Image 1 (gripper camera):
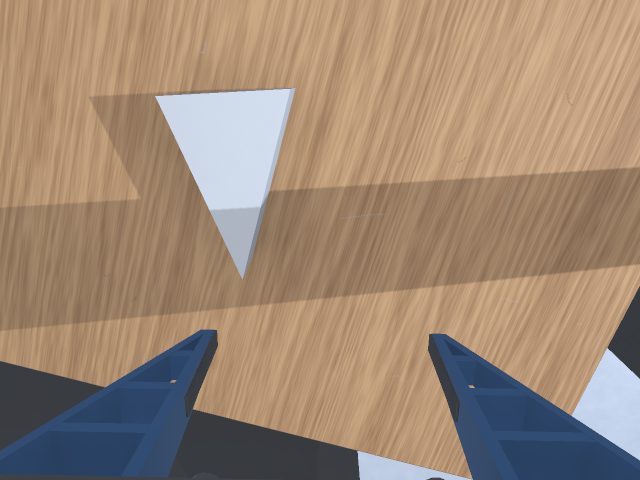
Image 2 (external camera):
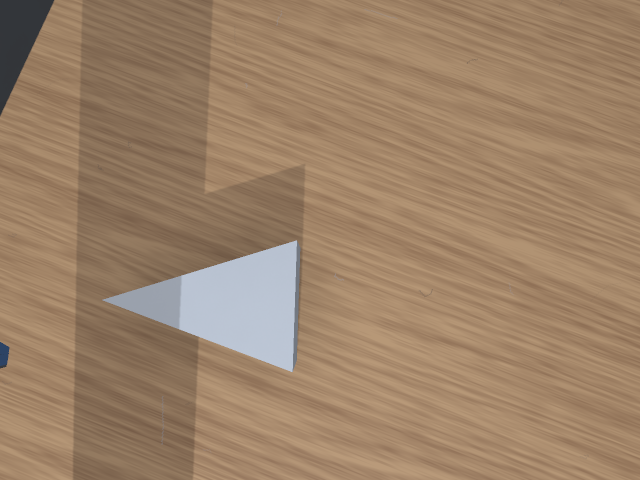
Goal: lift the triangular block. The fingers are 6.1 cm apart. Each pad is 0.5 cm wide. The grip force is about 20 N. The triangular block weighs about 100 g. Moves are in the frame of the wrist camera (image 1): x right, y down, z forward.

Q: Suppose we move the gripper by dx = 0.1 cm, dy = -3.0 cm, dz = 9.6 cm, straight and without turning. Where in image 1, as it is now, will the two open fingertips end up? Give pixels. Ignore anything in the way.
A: [261, 236] and [388, 238]

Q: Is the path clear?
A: Yes.
